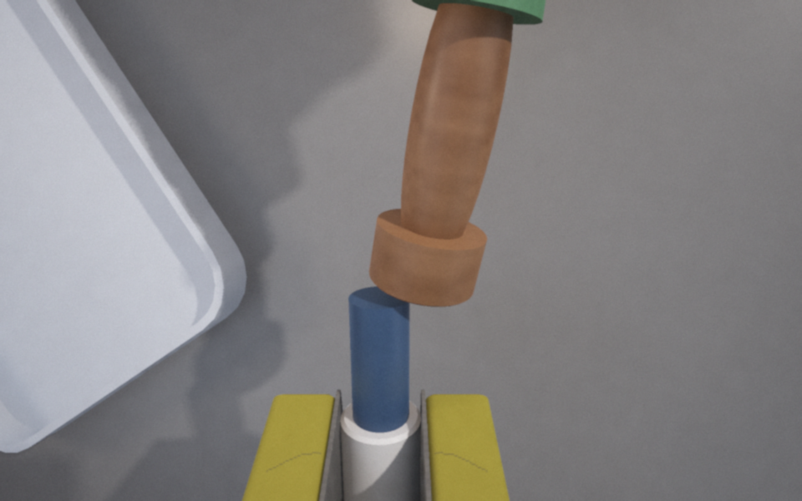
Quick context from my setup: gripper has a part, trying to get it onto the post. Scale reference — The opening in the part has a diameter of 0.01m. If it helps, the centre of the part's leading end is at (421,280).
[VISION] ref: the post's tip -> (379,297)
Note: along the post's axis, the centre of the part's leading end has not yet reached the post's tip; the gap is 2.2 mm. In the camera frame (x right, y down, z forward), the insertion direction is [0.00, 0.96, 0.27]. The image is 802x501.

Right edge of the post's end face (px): (409,297)
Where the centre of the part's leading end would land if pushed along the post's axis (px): (421,292)
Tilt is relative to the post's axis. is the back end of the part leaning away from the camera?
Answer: no
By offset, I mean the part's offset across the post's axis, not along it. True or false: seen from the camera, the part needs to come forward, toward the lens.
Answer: True
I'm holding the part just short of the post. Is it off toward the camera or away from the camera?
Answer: It's off away from the camera.
